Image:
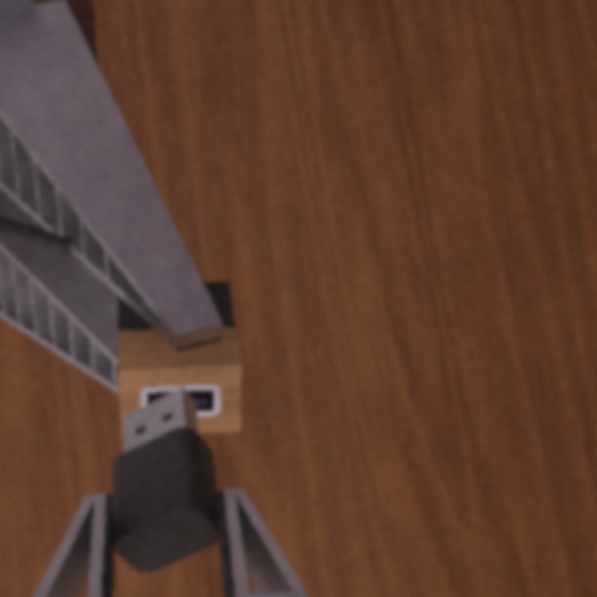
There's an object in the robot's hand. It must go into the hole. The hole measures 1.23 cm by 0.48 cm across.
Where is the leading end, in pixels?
[159, 409]
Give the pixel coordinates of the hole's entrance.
[180, 401]
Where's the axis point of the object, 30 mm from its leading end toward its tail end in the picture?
[166, 540]
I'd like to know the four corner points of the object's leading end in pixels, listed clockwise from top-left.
[123, 416], [183, 385], [196, 403], [137, 432]
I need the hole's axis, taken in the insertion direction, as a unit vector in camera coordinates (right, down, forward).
[-0.03, -0.65, 0.76]
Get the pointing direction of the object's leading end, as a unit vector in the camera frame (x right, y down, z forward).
[-0.04, -0.71, 0.70]
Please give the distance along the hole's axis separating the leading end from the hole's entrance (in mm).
11.6 mm
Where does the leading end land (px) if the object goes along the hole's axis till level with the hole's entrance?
[158, 371]
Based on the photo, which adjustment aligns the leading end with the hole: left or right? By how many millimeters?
right, 3.7 mm
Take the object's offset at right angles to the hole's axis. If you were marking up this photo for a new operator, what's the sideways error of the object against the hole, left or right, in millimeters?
Left, 3.7 mm
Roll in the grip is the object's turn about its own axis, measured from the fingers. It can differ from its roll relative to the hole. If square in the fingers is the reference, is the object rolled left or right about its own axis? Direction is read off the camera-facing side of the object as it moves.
left
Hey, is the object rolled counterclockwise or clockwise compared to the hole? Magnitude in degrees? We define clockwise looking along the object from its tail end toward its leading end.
counterclockwise, 31°
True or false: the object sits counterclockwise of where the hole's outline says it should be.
True.
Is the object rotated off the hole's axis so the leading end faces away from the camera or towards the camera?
towards
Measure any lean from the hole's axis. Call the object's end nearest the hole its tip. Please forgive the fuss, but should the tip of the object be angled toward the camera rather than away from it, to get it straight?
No
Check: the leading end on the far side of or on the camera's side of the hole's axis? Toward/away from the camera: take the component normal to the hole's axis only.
camera's side
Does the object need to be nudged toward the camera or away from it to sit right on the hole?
Away from it
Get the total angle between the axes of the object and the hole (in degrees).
5°
